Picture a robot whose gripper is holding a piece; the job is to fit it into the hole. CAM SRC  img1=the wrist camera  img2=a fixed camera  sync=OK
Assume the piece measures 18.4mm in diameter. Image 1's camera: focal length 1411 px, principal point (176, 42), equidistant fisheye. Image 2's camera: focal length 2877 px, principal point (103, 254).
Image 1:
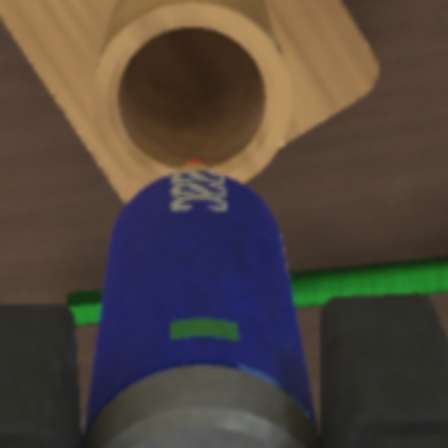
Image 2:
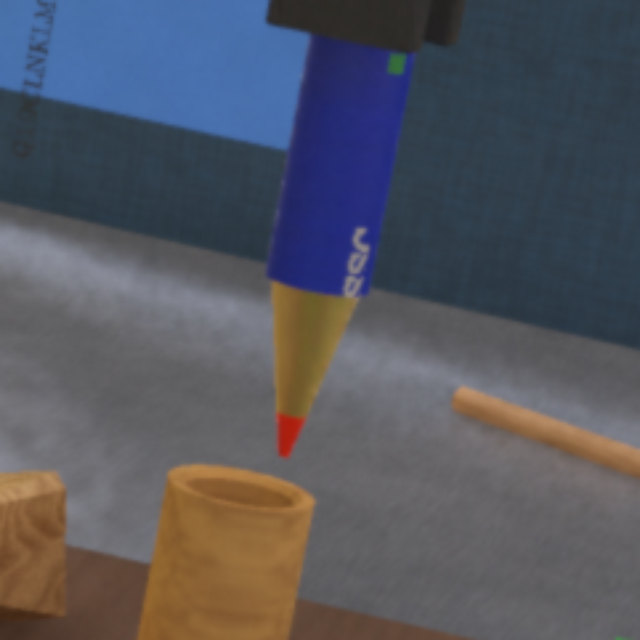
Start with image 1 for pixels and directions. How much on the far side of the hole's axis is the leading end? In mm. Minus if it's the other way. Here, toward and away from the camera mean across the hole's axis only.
7

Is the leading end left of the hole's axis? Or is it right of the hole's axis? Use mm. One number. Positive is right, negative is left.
0
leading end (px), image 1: (193, 166)
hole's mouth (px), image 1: (191, 101)
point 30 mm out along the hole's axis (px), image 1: (193, 168)
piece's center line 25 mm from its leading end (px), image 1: (195, 232)
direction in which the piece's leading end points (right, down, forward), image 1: [0.00, -0.21, 0.98]
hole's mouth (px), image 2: (240, 488)
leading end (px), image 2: (283, 456)
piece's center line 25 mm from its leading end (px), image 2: (309, 319)
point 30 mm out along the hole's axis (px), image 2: (271, 325)
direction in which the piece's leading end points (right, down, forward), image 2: [-0.17, 0.97, 0.18]
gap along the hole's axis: 8 mm
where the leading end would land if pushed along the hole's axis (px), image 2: (275, 497)
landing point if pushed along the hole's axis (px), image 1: (193, 149)

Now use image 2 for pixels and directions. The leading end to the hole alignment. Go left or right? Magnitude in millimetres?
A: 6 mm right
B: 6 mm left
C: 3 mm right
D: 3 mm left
B
